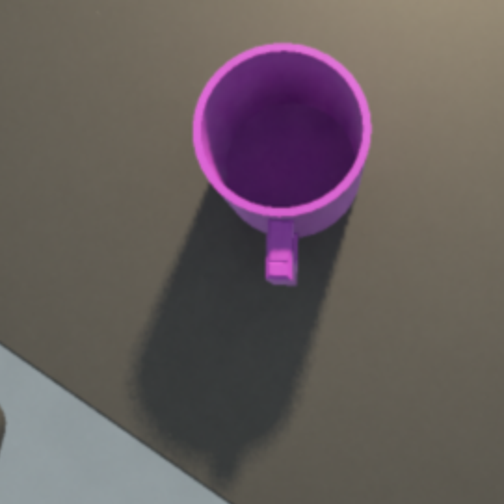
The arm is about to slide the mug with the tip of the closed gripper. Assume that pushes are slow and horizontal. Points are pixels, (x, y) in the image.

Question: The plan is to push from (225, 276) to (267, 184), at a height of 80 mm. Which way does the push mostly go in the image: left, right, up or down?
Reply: up

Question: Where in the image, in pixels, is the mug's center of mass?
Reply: (287, 163)

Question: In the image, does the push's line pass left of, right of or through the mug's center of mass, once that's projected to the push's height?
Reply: Through it

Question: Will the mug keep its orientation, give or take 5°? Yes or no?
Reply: Yes
